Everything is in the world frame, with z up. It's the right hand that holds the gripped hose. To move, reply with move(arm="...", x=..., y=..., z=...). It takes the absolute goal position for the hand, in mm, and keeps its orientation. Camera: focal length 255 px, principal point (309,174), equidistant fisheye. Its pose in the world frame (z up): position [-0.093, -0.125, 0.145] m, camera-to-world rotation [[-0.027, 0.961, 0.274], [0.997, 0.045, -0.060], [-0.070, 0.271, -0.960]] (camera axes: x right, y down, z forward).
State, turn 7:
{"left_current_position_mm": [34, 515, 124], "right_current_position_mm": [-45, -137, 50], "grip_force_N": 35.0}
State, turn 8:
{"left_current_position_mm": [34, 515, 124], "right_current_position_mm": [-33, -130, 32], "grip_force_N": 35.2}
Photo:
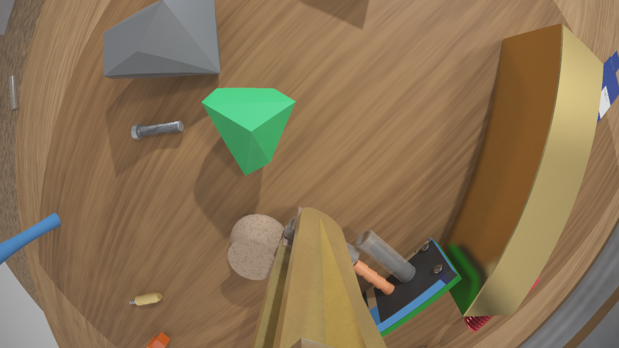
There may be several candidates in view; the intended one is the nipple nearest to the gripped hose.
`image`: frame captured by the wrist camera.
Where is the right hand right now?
[-33, -130, 32]
